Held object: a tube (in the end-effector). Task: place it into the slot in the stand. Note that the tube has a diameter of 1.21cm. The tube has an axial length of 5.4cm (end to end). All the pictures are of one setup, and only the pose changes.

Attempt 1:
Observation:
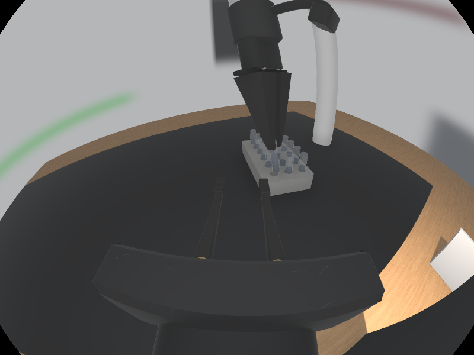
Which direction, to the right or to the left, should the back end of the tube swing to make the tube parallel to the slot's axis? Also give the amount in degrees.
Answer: right, 10°
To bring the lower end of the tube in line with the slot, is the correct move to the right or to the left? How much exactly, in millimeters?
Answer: left, 4 mm
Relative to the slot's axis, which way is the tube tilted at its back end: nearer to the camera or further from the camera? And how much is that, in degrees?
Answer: 0°
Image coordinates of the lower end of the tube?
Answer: (276, 171)

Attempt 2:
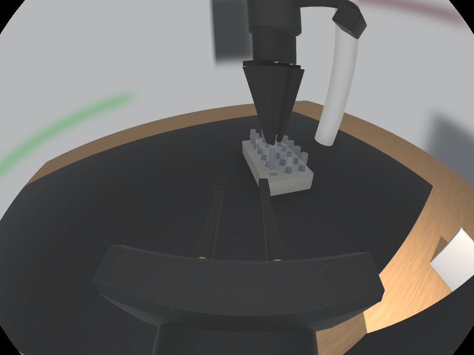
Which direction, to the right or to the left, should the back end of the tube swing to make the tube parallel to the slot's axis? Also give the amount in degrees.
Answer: right, 2°
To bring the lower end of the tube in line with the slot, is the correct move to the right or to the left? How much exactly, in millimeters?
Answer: right, 3 mm
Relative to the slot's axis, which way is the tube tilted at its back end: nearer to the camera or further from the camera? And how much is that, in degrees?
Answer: further, 13°
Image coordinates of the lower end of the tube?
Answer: (272, 169)

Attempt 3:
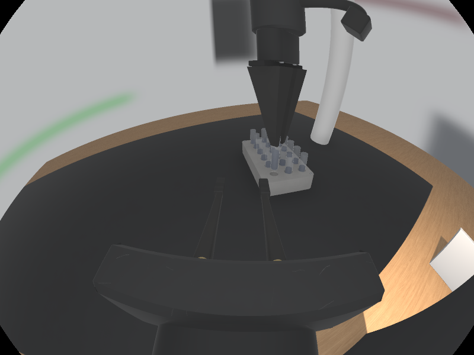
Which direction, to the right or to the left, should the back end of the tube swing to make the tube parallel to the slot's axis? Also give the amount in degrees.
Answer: 0°
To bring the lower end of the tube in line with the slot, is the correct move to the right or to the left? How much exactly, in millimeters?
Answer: 0 mm
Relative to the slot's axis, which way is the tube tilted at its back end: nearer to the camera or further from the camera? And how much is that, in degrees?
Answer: 0°
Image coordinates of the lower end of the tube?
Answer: (274, 168)

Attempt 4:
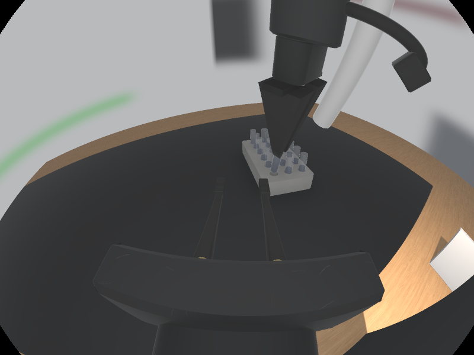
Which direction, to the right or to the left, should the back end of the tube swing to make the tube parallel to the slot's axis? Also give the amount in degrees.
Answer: left, 7°
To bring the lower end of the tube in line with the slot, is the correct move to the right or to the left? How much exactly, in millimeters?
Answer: 0 mm
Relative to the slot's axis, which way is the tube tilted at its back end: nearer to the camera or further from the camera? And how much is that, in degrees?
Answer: nearer, 18°
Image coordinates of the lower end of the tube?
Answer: (273, 170)

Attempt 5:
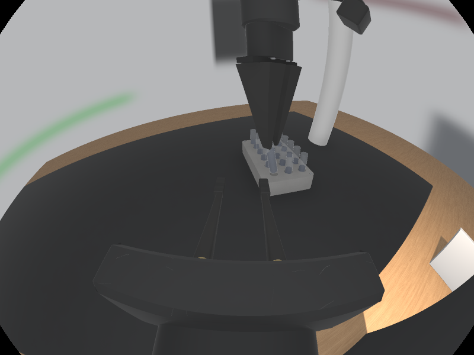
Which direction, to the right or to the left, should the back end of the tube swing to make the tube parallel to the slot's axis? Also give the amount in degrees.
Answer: right, 12°
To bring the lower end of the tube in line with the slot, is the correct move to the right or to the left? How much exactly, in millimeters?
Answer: 0 mm
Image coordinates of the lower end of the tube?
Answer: (273, 171)

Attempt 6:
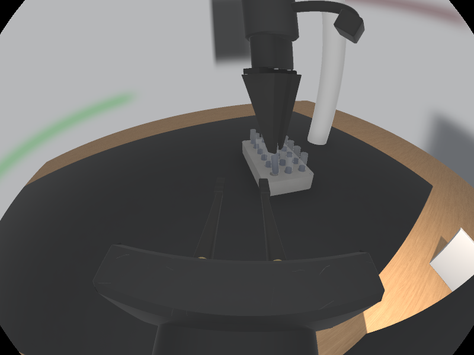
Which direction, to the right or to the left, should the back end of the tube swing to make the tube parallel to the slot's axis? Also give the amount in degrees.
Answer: right, 6°
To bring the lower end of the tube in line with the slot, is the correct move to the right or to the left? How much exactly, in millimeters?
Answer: left, 2 mm
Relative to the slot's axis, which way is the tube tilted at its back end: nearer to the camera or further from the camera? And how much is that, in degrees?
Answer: nearer, 7°
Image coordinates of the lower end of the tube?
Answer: (275, 172)

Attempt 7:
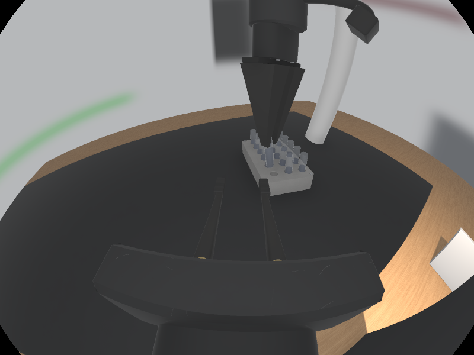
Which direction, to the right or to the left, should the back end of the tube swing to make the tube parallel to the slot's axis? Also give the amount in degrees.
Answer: right, 6°
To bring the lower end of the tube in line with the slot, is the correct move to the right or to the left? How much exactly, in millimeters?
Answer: right, 6 mm
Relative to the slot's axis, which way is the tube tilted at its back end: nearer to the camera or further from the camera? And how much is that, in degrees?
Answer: nearer, 13°
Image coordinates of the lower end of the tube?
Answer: (270, 165)

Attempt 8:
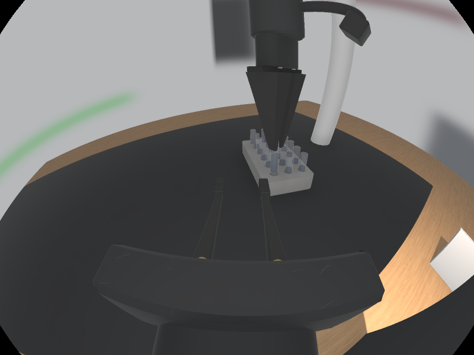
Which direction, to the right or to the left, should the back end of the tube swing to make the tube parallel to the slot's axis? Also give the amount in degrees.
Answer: right, 2°
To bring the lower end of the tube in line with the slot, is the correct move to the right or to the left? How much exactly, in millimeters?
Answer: 0 mm
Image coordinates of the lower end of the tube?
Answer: (274, 172)
